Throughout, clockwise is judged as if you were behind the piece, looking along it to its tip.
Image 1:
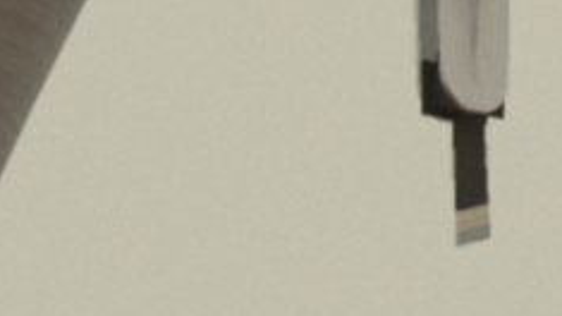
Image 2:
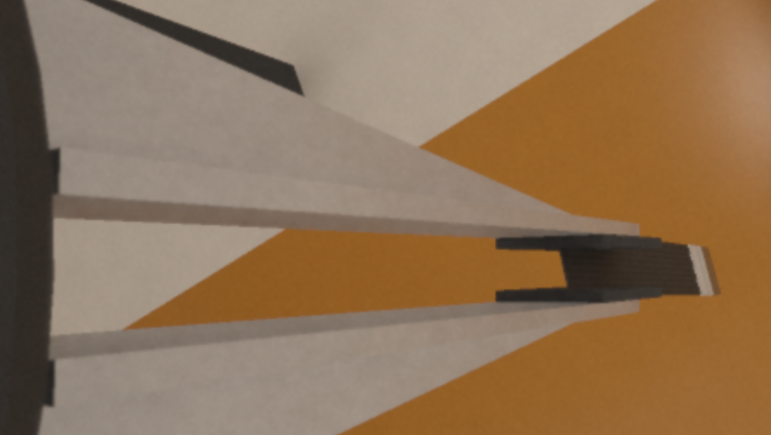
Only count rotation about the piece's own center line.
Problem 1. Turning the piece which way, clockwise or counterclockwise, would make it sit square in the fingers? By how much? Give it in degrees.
18 degrees clockwise
